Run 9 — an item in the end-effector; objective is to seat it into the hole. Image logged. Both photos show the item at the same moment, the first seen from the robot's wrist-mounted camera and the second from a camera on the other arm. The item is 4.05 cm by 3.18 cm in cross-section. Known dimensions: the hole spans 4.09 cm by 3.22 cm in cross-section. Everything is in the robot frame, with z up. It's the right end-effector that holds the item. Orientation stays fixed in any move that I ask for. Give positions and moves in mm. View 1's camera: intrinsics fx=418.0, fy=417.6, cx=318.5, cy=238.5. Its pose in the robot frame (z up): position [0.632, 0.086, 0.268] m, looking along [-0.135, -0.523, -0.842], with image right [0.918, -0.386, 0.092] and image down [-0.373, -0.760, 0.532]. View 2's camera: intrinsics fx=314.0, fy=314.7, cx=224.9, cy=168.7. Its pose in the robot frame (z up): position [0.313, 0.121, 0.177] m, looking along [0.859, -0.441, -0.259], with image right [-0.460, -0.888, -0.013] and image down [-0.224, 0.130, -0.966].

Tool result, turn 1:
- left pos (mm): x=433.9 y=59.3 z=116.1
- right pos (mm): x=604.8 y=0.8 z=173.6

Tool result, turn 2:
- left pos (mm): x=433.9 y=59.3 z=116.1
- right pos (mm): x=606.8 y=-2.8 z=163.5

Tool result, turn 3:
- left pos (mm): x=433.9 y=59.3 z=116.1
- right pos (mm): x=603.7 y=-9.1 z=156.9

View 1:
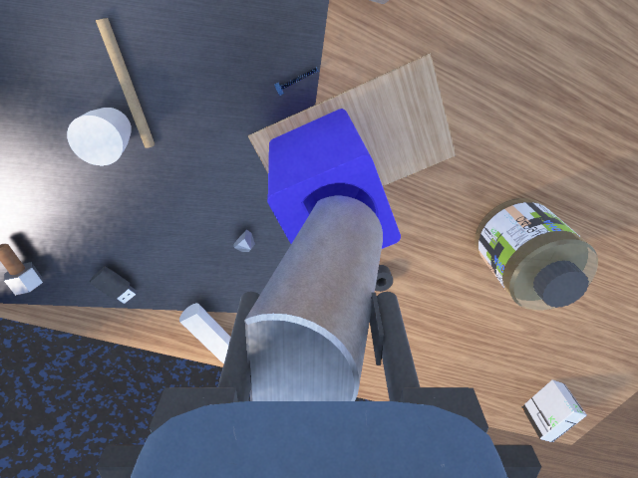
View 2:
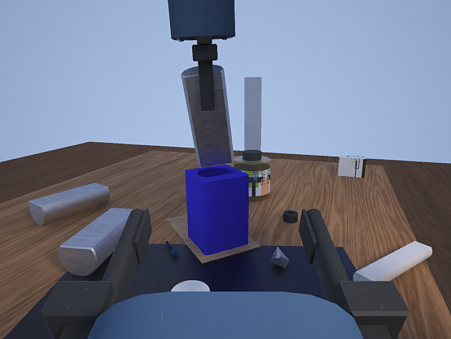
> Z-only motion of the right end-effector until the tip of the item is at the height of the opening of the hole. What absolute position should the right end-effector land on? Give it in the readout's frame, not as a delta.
x=603.7 y=-9.1 z=143.1
